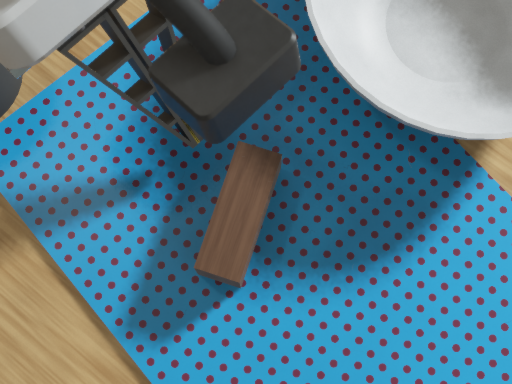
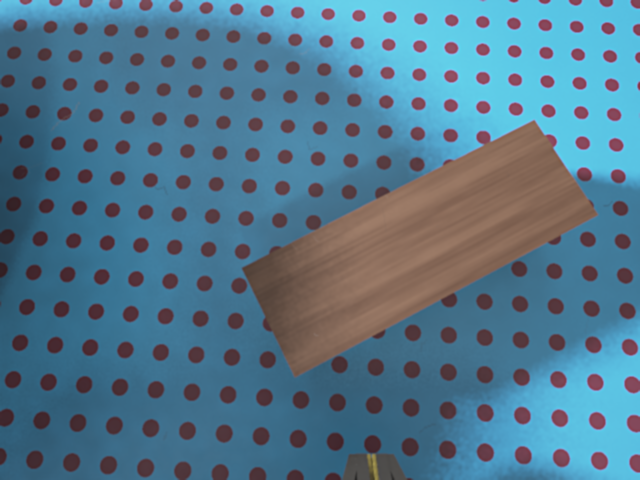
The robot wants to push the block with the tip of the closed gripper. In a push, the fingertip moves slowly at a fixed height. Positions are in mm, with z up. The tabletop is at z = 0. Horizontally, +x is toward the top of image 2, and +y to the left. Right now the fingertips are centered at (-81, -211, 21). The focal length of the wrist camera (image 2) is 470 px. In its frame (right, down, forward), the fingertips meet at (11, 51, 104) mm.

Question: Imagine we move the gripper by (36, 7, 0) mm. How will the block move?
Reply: It slides, and turns clockwise by about 20° (seen from above).

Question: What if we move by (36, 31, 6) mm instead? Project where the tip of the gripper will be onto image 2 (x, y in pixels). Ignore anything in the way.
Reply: (230, 304)
